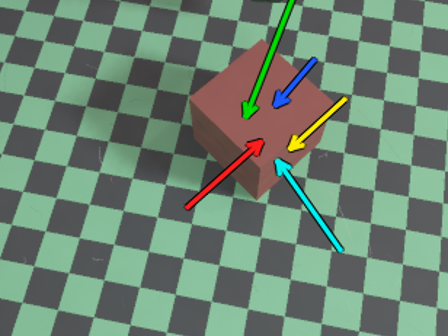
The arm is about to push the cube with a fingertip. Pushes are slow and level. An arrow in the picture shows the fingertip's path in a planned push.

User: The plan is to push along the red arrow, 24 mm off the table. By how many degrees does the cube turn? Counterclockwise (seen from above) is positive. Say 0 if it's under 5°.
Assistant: 31
